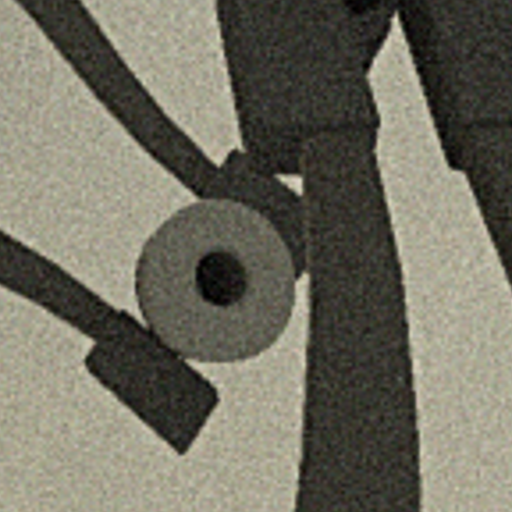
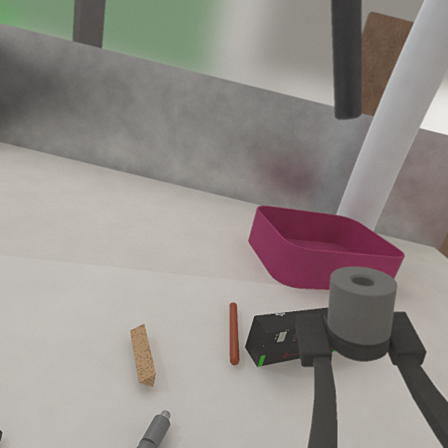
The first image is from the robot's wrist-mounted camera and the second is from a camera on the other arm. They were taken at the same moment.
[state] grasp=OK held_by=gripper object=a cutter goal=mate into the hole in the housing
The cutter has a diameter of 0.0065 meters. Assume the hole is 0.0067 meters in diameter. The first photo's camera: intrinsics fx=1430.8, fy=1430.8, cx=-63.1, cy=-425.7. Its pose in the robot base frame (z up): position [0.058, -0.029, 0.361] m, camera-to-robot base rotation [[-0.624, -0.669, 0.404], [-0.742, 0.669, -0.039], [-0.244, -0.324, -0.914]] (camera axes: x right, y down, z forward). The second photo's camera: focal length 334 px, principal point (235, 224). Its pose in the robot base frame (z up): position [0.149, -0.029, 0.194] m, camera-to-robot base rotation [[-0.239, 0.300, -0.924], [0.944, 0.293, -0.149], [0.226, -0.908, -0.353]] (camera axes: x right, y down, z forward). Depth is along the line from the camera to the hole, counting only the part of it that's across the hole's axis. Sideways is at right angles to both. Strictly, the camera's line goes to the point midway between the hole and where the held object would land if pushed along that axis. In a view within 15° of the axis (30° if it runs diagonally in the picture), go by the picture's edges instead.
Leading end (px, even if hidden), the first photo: (292, 143)
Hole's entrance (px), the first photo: (221, 278)
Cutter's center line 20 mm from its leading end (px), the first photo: (323, 78)
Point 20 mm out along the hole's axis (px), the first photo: (242, 269)
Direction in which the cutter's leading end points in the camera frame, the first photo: [0.05, 0.62, 0.78]
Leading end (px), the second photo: (348, 117)
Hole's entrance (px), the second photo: (362, 279)
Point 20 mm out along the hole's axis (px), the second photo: (369, 217)
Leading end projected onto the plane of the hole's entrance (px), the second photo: (335, 287)
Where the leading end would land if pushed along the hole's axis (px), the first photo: (232, 191)
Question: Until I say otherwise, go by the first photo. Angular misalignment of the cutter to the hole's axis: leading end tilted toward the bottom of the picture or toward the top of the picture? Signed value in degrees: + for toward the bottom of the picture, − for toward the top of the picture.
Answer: 9.5
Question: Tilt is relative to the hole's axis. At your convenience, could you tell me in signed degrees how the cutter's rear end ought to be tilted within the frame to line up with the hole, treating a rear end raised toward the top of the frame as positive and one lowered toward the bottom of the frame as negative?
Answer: -9.5°
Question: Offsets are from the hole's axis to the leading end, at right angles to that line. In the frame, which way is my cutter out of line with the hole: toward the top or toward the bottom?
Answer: top
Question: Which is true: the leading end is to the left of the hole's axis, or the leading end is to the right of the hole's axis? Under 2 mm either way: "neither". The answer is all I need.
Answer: Right
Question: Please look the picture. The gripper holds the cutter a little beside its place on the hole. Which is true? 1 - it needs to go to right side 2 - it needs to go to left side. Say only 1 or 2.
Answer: 2
